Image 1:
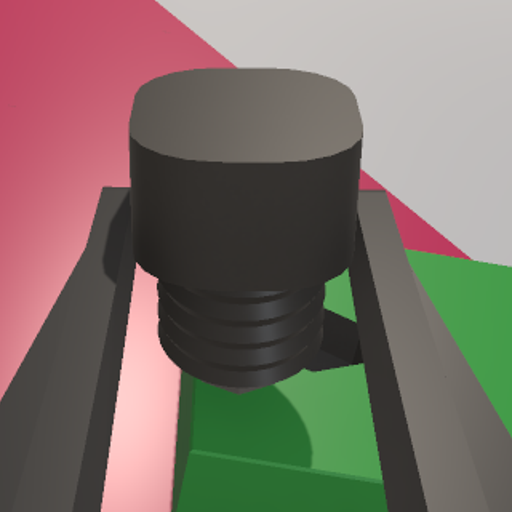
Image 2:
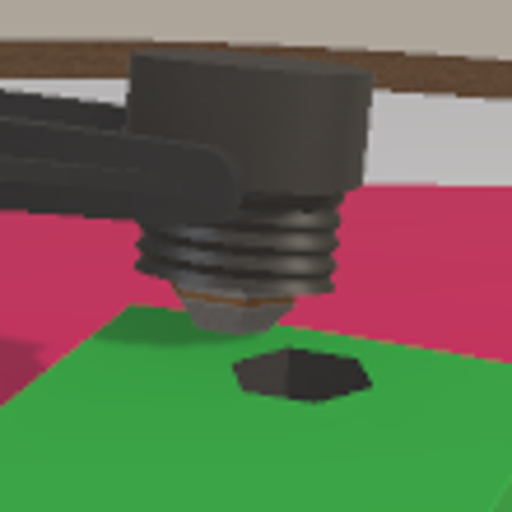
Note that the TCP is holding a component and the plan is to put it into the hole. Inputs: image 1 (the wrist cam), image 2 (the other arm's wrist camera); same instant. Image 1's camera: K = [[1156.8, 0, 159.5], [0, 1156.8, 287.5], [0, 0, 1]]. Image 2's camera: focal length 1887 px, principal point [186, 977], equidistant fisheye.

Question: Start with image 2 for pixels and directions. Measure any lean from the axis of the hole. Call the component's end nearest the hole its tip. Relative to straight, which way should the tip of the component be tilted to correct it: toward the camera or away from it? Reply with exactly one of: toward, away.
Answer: away

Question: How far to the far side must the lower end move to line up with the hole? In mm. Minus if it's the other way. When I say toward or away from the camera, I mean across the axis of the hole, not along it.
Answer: -17.3

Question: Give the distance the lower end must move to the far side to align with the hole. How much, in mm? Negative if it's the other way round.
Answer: -17.3

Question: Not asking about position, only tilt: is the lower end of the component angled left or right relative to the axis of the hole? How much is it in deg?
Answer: 4 degrees left

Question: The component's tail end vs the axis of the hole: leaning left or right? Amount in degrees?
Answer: 4 degrees right

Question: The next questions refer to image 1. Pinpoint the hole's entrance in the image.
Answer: [308, 333]

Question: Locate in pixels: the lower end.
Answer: [238, 371]

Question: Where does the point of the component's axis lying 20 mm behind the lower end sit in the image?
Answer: [241, 259]

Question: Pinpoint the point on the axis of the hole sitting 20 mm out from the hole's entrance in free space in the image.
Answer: [335, 231]

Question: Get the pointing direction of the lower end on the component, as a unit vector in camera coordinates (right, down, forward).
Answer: [0.01, 0.87, 0.49]

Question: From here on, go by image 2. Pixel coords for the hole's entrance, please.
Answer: [301, 374]

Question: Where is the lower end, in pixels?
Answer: [229, 325]

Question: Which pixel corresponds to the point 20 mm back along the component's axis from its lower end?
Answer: [240, 205]

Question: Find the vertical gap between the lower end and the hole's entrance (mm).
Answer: 1.1

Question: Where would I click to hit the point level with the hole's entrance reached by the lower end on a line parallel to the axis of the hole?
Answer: [229, 332]

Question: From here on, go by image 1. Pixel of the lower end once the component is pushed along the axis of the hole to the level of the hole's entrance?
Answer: [237, 377]

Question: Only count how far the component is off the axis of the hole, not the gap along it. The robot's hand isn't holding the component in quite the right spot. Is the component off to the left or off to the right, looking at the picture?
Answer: It's off to the left.
